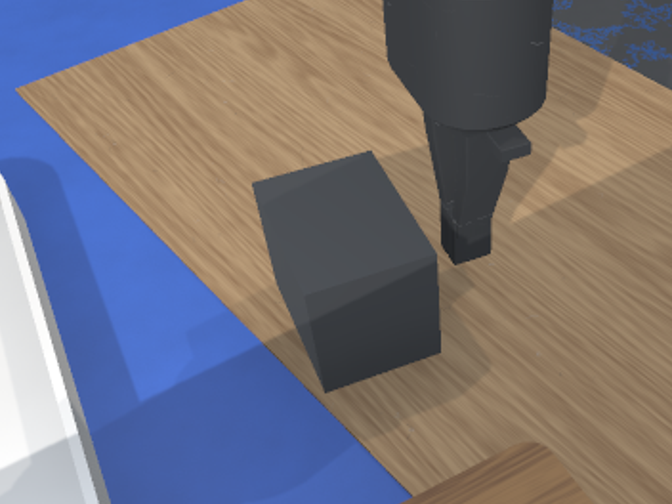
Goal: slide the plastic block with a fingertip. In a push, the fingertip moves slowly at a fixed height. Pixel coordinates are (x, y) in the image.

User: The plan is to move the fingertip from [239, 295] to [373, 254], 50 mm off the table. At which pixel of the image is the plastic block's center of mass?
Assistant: [348, 269]

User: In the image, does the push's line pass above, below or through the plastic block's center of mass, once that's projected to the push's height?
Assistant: Below it

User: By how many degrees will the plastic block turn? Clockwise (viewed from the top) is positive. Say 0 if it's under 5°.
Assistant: -36
